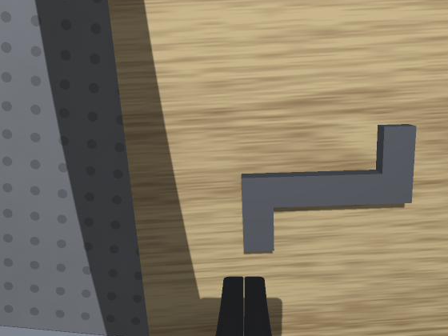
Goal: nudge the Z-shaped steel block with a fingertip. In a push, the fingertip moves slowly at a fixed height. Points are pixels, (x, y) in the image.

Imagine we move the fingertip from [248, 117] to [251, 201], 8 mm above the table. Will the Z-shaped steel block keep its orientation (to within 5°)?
No
